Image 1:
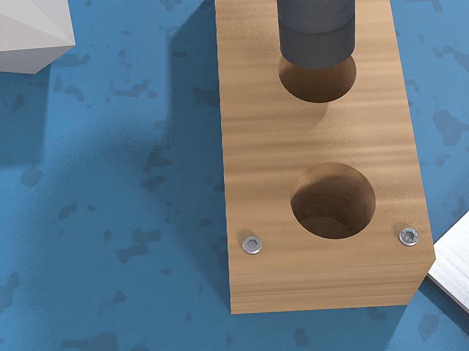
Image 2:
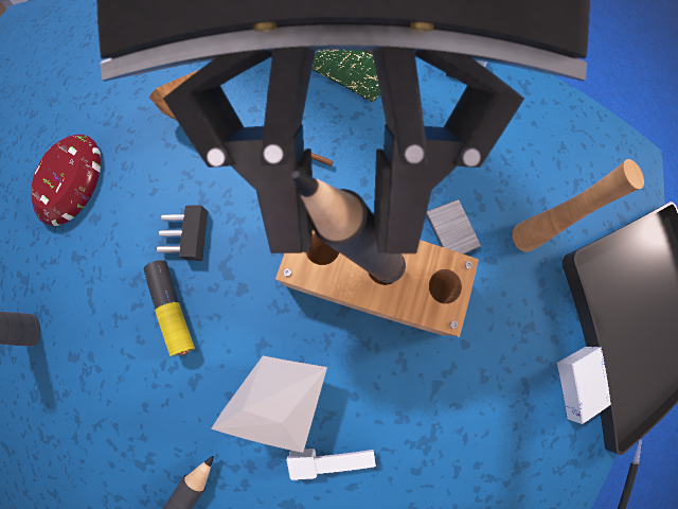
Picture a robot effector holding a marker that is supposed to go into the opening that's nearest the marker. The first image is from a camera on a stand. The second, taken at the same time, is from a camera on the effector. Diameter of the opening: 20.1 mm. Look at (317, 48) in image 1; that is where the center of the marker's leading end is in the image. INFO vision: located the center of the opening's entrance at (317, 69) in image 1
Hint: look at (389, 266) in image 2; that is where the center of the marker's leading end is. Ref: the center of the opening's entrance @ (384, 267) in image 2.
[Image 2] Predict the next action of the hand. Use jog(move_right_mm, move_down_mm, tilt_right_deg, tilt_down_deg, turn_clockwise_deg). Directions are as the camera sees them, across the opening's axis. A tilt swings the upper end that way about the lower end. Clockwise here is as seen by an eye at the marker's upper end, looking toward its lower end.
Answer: jog(-1.0, -1.4, 19, 1, 0)
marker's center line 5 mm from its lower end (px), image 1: (316, 31)
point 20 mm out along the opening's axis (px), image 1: (324, 20)
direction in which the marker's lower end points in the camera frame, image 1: [0.10, 0.70, 0.71]
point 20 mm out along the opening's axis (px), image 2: (389, 260)
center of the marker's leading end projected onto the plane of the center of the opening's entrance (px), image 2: (386, 269)
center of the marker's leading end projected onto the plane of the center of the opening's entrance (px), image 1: (313, 74)
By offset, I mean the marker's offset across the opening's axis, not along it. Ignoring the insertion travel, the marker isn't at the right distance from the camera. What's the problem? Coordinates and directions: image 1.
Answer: It's too close to the camera.
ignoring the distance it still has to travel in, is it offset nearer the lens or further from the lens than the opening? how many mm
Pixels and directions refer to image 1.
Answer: nearer the lens, 2 mm
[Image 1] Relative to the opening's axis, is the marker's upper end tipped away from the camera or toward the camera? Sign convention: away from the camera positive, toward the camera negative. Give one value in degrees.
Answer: 16.7
